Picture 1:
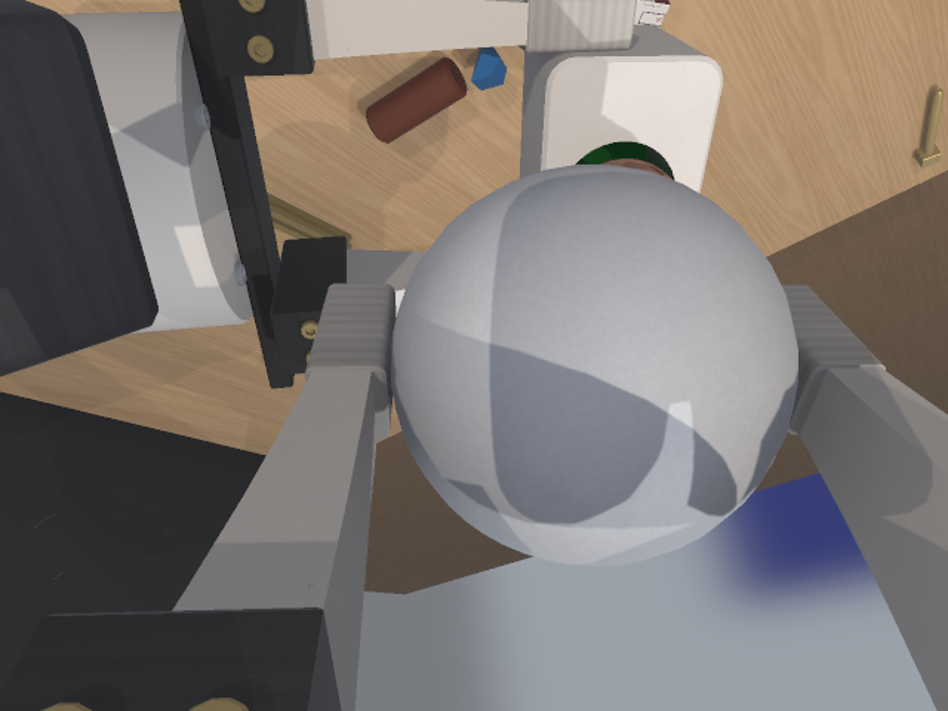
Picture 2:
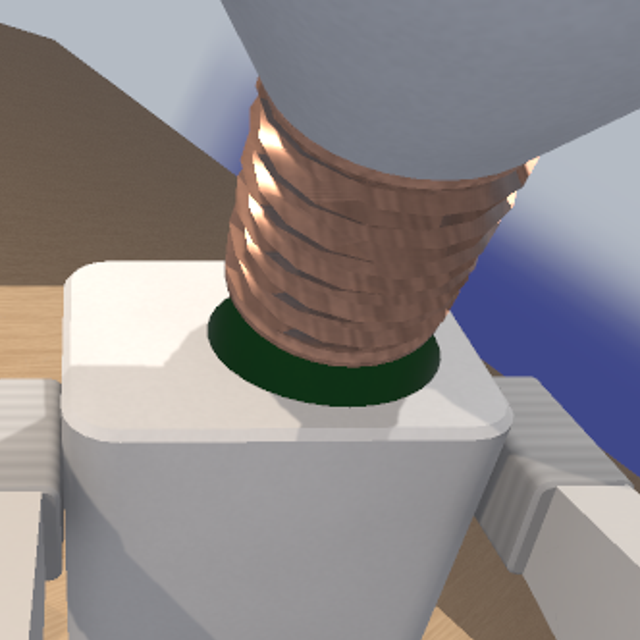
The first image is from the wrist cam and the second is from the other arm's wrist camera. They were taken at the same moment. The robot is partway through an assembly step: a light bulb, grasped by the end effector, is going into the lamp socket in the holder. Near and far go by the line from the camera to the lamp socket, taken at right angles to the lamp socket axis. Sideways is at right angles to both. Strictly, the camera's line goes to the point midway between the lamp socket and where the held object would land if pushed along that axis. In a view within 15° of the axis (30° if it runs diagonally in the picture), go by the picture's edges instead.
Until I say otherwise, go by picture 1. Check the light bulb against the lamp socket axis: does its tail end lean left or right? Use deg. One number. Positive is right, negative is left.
-16

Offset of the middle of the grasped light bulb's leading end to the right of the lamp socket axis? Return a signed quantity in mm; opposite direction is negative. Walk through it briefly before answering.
Leading end at (624, 212), lamp socket at (616, 200)
Gap along the axis ≈ 7.5 mm
Pushed straight in, it lands at (617, 200)
Its miss has a component of 0.2 px right
Scale that way ≈ 4.51 px/mm
Offset = 0.2 / 4.51 = 0.0 mm
=> 0.0

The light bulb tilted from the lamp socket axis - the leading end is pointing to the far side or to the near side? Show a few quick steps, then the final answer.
Leading end at (624, 212)
50 mm back along its center line: (592, 330)
If it were straight, that would be at (698, 337)
The difference has a component of 46.6 px to the near side
At about 4.96 px/mm, that's 46.6 / 4.96 = 9.4 mm
Its tail end leans asin(9.4 / 50) = 11° that way, so its leading end points to the far side
=> far side
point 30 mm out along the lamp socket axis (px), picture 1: (651, 259)
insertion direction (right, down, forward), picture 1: [-0.05, -0.58, 0.81]
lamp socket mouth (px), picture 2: (321, 337)
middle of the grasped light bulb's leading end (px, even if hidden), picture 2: (333, 280)
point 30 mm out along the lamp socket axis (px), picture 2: (378, 68)
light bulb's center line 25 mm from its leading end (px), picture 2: (406, 84)
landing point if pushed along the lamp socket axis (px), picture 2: (321, 337)
